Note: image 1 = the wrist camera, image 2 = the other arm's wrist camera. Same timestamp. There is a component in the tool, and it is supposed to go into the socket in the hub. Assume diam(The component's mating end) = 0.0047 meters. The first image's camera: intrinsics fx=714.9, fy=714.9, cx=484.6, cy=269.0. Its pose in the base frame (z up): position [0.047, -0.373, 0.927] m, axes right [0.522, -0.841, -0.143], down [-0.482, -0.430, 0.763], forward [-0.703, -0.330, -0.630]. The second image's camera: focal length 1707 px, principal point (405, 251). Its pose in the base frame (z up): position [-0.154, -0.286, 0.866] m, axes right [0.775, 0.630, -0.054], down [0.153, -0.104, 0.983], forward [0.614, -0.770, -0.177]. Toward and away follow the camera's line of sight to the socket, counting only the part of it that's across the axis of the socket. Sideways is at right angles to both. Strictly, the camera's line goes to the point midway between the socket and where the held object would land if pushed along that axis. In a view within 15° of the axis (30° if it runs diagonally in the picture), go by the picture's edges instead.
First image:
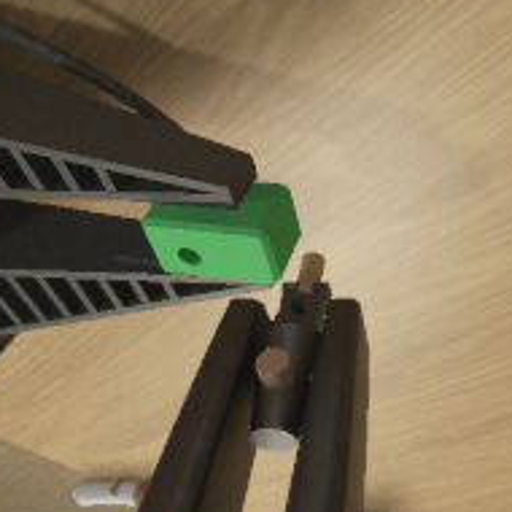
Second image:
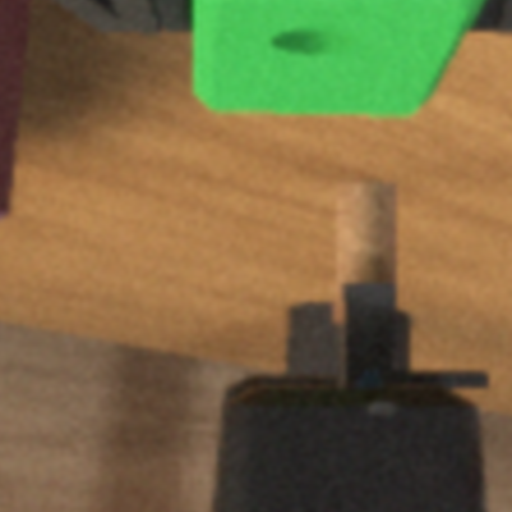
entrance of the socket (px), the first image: (189, 256)
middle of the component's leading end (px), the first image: (314, 259)
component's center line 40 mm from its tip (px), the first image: (275, 430)
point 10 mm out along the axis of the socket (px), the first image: (169, 290)
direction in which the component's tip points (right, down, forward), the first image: [0.00, -0.73, 0.68]
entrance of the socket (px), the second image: (314, 42)
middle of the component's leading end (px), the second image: (367, 183)
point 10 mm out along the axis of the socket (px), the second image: (314, 200)
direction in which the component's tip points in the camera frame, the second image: [0.01, -1.00, 0.03]
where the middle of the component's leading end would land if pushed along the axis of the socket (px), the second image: (366, 152)
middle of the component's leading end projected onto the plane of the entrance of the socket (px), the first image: (317, 250)

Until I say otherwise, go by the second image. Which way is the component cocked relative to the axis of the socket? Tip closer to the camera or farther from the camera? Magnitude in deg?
closer, 8°

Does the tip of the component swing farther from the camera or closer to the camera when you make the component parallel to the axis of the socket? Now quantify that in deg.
farther, 8°

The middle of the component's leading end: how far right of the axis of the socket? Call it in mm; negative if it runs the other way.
4

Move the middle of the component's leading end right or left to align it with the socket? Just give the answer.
left

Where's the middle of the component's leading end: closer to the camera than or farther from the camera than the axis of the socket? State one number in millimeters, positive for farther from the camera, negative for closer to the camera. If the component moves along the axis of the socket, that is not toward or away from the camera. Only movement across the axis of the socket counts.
31

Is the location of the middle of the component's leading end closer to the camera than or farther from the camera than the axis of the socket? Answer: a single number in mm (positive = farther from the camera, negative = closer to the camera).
31

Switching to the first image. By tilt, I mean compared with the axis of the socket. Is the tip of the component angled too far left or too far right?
Too far left

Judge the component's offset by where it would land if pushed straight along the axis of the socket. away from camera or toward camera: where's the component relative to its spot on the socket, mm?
toward camera, 21 mm

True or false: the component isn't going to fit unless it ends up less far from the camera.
False
